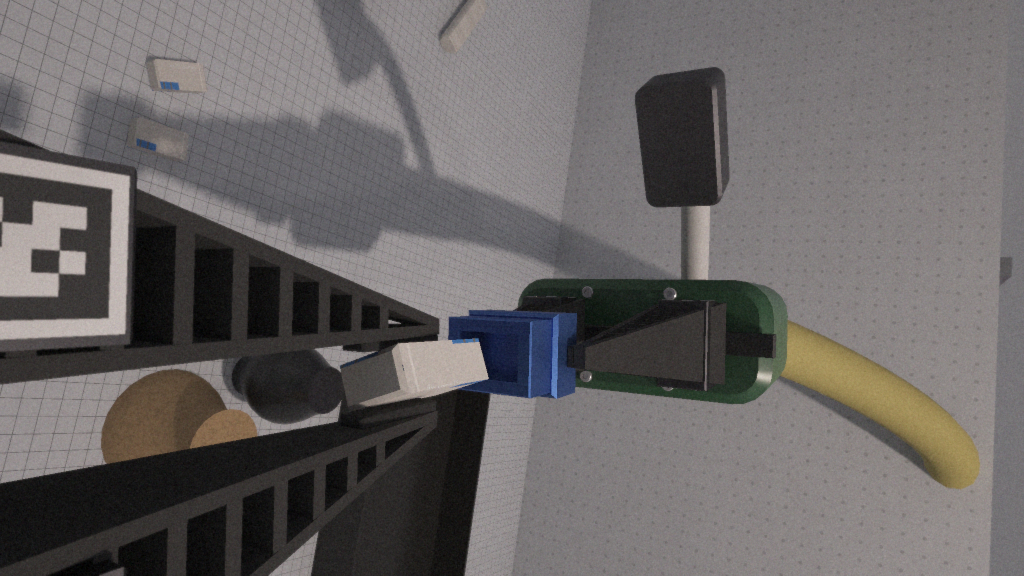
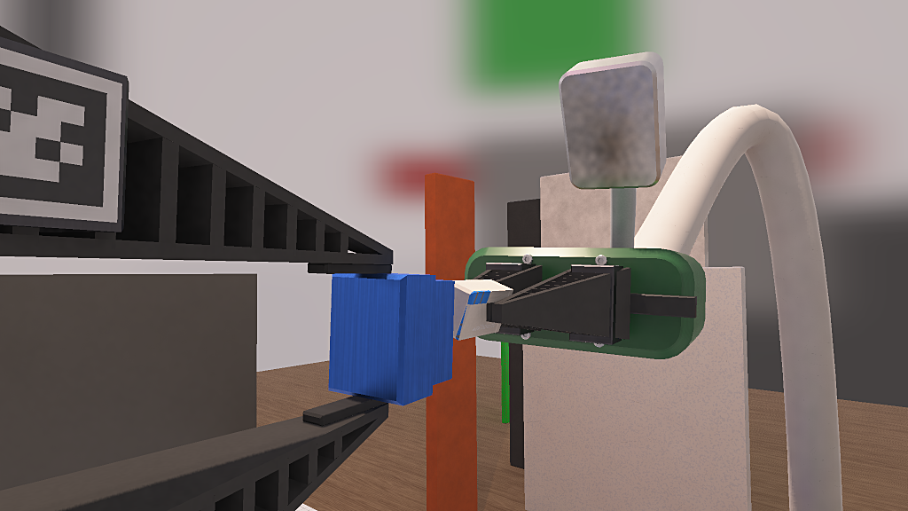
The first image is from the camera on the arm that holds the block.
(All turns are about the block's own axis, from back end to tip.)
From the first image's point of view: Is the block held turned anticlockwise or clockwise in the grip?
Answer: Anticlockwise

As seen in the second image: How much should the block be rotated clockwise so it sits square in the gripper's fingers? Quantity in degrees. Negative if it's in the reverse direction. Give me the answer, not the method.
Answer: -20

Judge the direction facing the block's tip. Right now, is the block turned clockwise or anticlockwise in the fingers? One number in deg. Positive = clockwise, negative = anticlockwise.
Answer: 20
